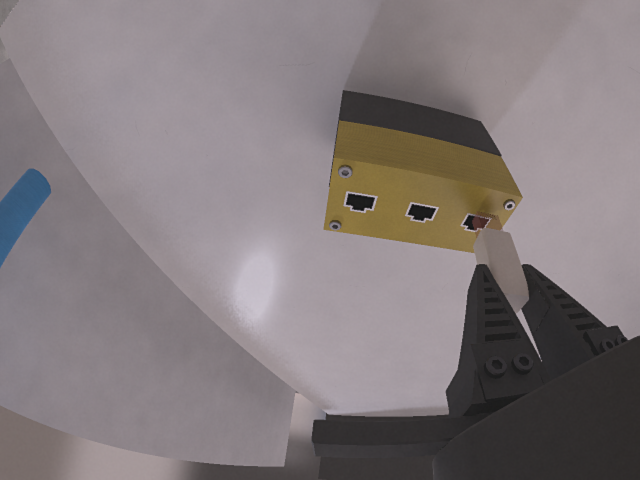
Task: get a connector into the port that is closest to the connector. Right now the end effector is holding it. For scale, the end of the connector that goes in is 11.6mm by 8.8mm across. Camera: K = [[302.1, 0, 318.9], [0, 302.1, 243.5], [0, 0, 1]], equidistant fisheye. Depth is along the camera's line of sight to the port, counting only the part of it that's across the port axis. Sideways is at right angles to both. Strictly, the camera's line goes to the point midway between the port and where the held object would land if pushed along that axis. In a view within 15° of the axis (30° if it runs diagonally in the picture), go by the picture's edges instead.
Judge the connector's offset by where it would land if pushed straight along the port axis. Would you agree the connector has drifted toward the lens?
Yes
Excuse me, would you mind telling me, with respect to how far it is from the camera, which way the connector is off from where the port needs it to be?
Too near the camera
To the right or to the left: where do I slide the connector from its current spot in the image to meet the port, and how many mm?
To the left, 4.9 mm
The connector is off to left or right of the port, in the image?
Right
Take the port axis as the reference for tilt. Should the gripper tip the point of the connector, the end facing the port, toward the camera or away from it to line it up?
Toward the camera
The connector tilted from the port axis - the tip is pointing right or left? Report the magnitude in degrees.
0.6 deg right
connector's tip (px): (485, 218)
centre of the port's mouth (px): (476, 222)
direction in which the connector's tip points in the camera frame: [0.20, -0.69, 0.70]
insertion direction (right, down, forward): [0.12, -0.77, 0.63]
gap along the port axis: 2.7 mm
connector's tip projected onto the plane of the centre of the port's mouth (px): (483, 214)
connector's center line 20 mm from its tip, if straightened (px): (495, 251)
